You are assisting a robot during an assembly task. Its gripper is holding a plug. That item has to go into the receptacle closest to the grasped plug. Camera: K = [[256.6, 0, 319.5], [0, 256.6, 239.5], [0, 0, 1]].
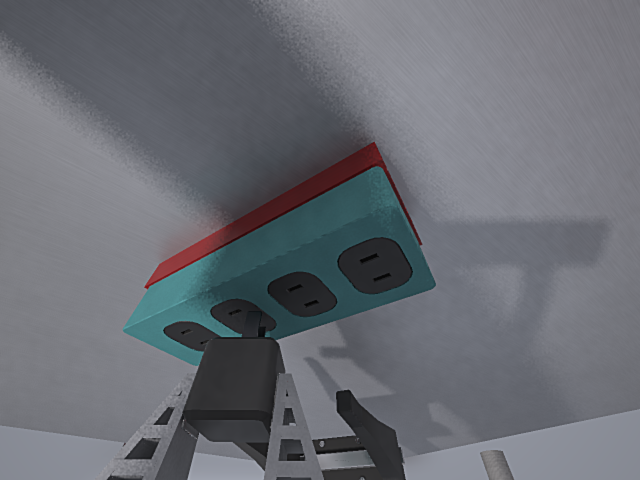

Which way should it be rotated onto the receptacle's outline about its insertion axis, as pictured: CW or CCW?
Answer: CCW

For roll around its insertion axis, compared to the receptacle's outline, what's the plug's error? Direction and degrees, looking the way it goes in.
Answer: Clockwise 31°

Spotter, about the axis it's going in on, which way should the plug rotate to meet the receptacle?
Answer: Counterclockwise

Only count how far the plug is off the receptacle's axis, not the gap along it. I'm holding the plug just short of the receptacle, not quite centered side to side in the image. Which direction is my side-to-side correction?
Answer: Leftward.

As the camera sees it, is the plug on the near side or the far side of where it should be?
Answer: the near side

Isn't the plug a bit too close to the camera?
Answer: Yes
